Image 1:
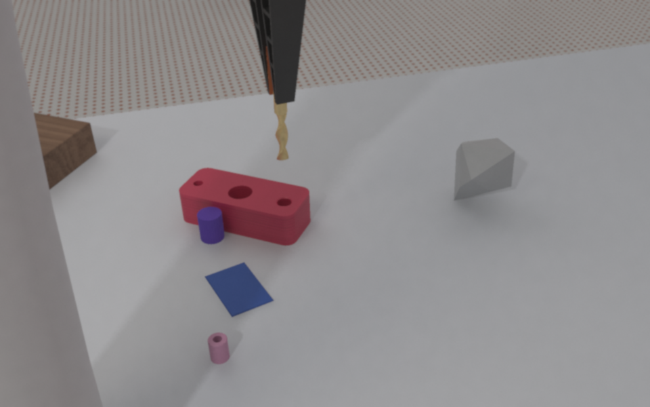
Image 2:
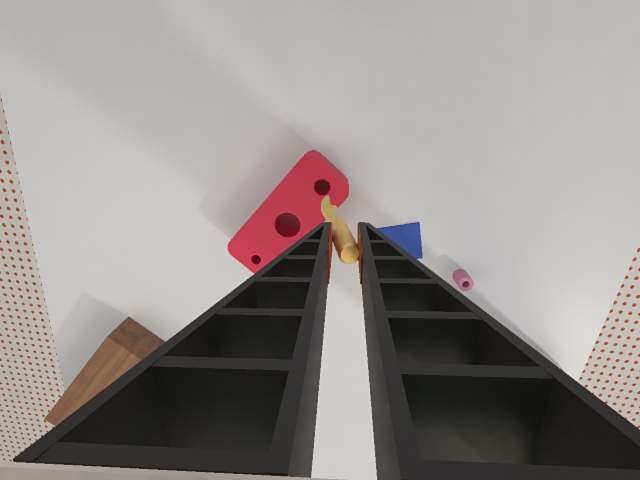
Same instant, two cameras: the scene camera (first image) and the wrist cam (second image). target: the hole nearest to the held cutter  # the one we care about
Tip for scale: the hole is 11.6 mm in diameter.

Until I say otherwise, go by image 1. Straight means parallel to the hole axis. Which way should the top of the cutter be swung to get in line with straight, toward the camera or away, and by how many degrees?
Away from the camera, 10.0°

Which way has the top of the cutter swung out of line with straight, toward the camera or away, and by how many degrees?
Toward the camera, 10.0°

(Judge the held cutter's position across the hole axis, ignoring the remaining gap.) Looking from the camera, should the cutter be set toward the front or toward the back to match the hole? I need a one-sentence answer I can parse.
It should be set toward the back.

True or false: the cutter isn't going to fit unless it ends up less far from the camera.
False

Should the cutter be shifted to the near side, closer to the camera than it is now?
No
